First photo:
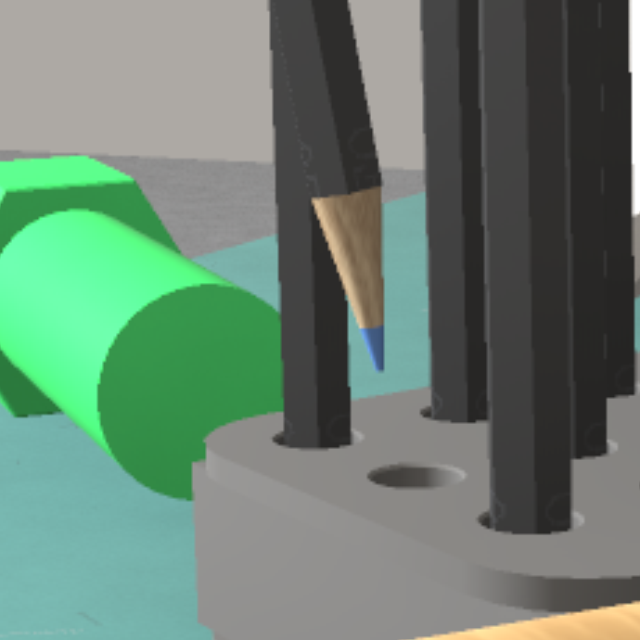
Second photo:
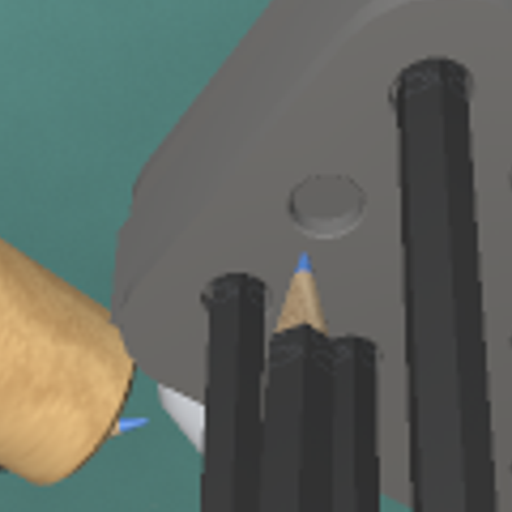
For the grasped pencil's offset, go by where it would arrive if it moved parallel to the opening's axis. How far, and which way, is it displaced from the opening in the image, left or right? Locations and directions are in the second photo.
3 mm left
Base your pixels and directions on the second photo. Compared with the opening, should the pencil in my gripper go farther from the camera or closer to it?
It should go farther from the camera.
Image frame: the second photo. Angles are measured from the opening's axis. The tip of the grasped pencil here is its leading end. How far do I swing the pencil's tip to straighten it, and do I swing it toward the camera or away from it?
9°, toward the camera
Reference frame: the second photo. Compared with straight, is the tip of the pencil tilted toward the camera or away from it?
The tip is tilted 9° away from the camera.
